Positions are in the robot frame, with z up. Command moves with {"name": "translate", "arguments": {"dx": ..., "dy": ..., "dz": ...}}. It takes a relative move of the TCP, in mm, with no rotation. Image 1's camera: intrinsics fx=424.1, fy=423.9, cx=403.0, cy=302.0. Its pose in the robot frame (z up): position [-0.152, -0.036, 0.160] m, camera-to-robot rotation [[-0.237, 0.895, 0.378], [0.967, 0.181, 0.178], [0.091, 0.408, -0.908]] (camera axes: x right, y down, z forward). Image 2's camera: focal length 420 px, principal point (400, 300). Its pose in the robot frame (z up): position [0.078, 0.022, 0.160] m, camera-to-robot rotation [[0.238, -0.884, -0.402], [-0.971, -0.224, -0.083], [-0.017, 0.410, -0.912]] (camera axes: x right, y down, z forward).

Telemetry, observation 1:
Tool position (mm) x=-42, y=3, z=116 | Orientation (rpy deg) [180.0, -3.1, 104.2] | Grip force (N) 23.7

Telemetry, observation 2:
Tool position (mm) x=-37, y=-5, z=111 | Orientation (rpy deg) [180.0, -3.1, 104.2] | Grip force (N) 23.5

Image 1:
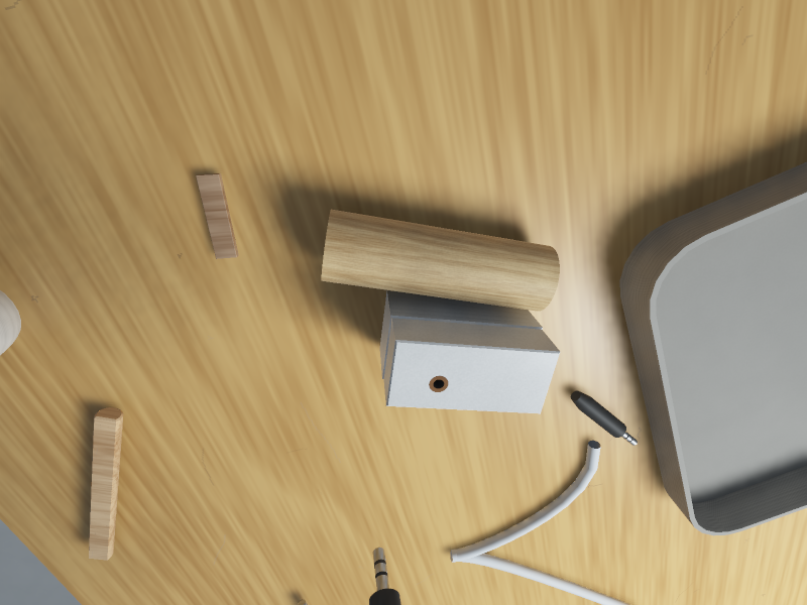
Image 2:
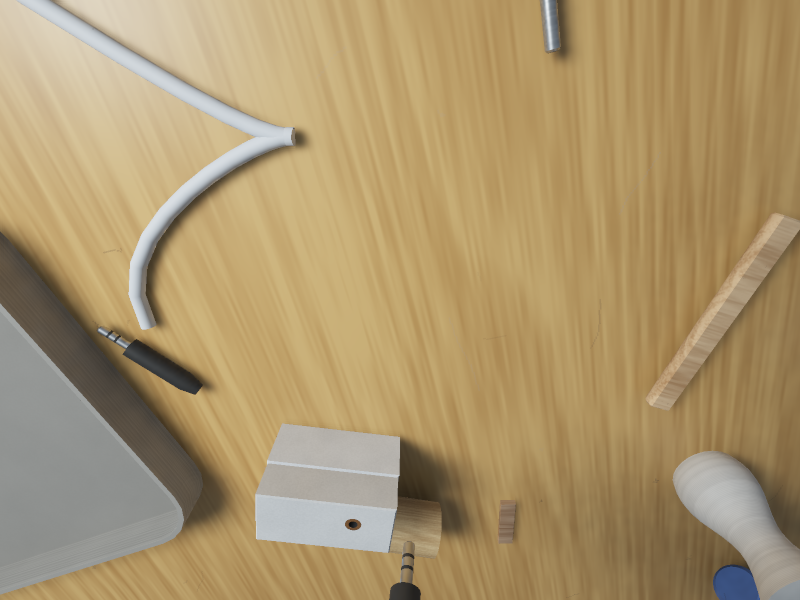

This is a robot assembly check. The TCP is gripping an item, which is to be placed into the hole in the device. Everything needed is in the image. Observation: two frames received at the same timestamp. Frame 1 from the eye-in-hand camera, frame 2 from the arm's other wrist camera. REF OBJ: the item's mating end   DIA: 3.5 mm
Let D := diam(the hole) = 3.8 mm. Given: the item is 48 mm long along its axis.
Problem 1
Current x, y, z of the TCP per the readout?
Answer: x=-37, y=-5, z=111

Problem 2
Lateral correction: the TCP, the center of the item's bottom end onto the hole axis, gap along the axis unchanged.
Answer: {"name": "translate", "arguments": {"dx": -39, "dy": 14, "dz": 0}}

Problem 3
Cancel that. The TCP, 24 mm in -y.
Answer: {"name": "translate", "arguments": {"dx": 0, "dy": -24, "dz": 0}}

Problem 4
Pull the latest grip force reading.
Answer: 23.5 N

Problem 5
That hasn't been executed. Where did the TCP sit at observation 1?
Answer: x=-42, y=3, z=116
